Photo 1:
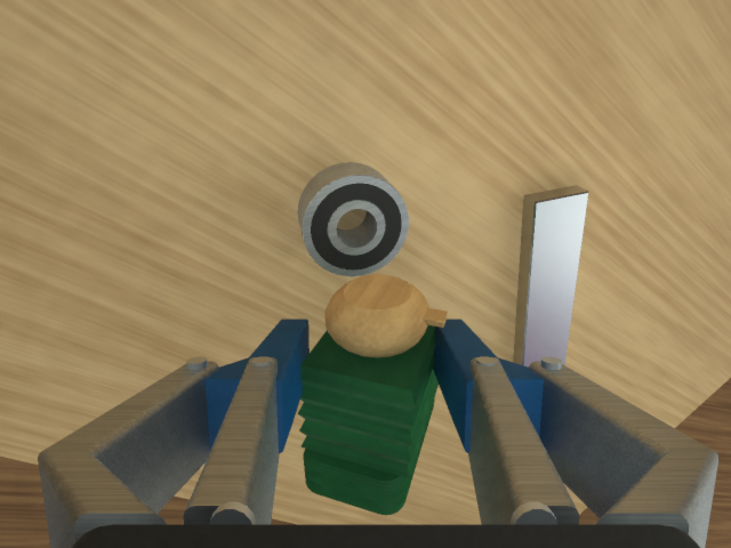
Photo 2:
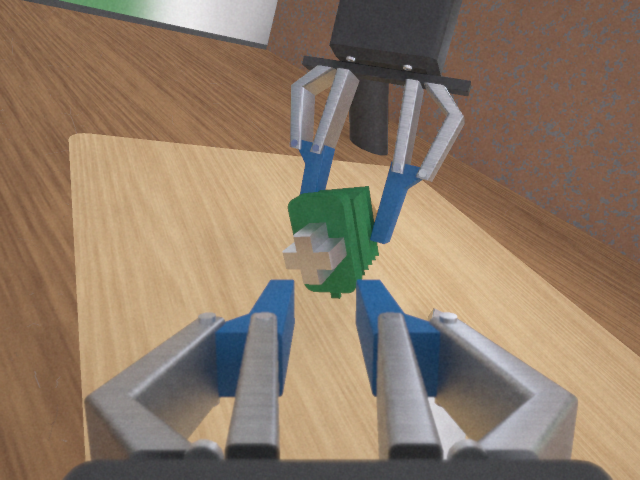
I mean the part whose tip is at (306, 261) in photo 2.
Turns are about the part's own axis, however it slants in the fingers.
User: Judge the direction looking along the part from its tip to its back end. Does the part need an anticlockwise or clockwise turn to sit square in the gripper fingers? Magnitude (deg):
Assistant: clockwise, 19°
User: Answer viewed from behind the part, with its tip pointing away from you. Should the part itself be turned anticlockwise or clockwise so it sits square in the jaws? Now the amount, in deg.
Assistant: anticlockwise, 19°
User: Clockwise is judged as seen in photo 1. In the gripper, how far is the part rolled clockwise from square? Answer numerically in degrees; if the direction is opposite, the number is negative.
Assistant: 19
